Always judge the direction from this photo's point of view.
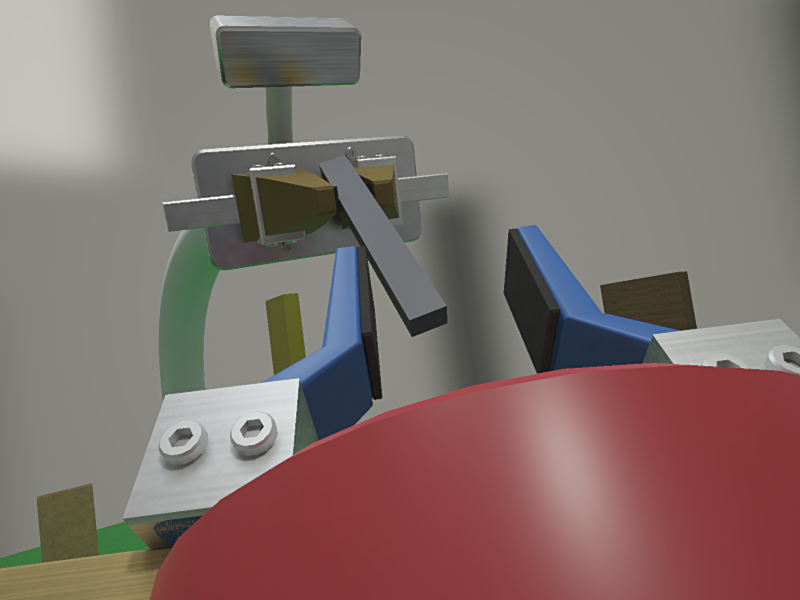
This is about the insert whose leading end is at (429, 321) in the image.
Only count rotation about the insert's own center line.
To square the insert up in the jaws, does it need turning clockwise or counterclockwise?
clockwise
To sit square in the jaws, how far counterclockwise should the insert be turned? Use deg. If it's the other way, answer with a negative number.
-13
